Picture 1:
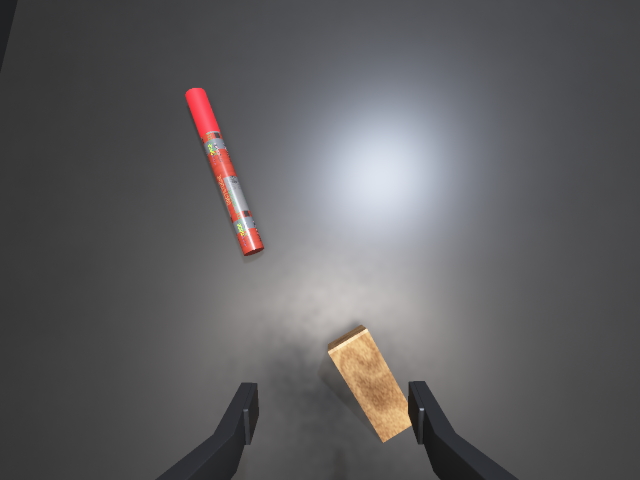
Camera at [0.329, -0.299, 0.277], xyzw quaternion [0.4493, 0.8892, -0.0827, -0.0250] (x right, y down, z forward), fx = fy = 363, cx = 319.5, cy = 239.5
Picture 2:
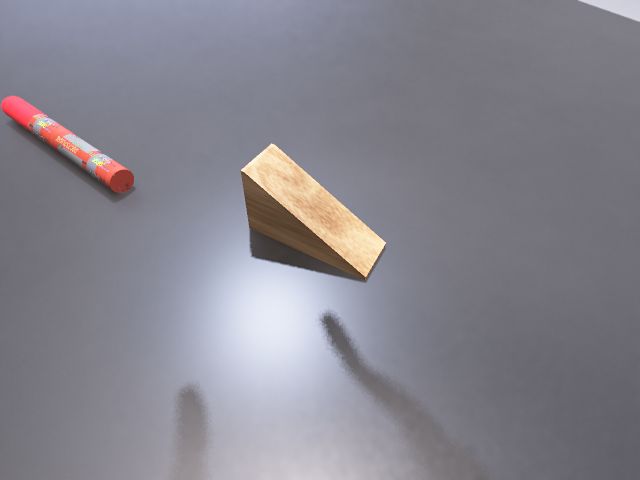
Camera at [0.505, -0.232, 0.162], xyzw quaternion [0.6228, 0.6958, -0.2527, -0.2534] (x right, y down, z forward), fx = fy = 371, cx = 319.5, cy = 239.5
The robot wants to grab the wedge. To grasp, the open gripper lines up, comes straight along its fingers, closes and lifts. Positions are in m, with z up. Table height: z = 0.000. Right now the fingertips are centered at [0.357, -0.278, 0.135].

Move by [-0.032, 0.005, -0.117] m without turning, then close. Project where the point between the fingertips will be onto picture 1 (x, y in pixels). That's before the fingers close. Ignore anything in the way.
[365, 319]

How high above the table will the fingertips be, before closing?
0.018 m

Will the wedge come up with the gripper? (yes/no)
no
